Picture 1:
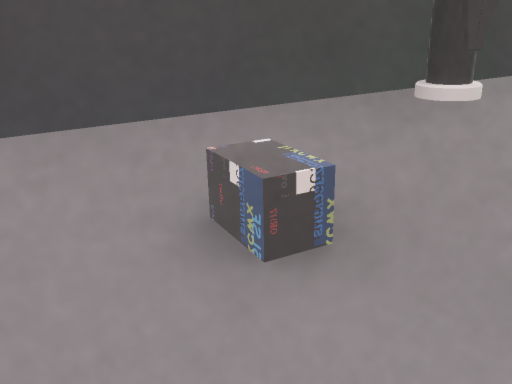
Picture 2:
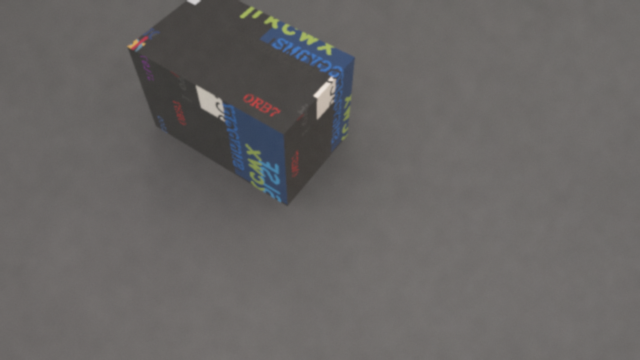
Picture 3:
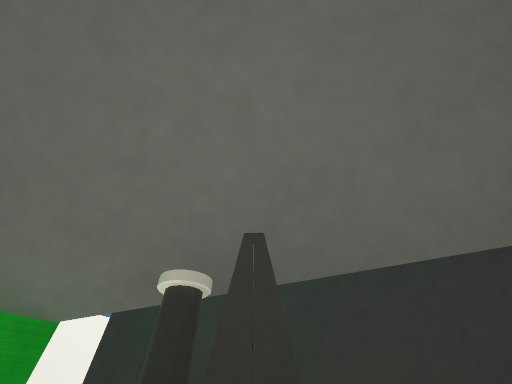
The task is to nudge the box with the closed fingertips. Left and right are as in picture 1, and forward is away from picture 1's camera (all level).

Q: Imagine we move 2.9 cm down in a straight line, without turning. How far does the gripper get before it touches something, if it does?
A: All the way
